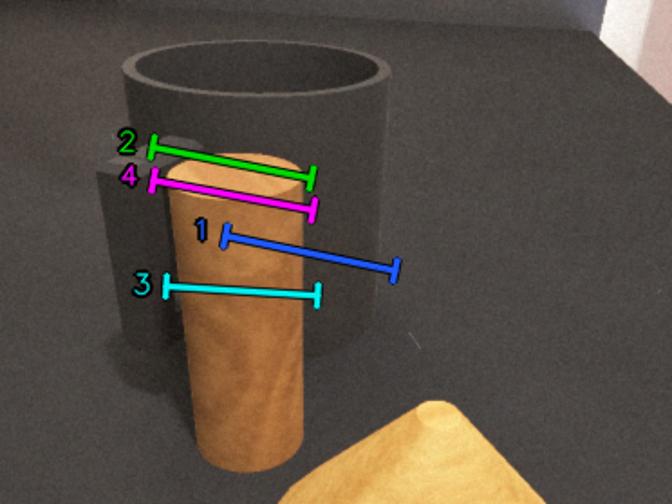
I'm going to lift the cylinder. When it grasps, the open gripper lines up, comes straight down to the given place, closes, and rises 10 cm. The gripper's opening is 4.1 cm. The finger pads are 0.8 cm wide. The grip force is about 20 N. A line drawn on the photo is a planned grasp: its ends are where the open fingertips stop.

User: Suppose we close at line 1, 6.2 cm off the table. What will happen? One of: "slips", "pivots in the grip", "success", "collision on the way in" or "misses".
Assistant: collision on the way in
